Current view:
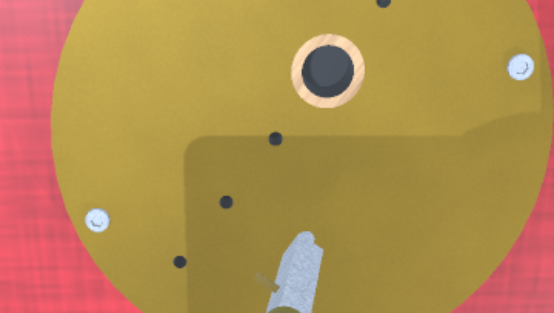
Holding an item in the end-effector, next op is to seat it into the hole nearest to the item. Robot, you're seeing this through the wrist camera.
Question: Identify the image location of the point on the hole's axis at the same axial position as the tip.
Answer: (286, 227)

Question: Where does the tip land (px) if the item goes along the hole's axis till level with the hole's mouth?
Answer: (290, 147)

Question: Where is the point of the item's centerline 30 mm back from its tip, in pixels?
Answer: (292, 297)

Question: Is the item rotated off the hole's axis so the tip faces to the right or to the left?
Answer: Right

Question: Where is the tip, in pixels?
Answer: (306, 238)

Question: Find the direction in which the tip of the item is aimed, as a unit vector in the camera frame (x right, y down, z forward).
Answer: [0.15, -0.42, 0.90]

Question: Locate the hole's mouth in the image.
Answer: (275, 138)

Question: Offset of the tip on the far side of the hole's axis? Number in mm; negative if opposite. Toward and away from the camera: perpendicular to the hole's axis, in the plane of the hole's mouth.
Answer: 3.1

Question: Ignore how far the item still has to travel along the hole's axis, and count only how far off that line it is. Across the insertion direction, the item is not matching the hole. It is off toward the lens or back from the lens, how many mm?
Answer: Back from the lens, 3.1 mm.

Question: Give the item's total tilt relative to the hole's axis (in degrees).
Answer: 9°
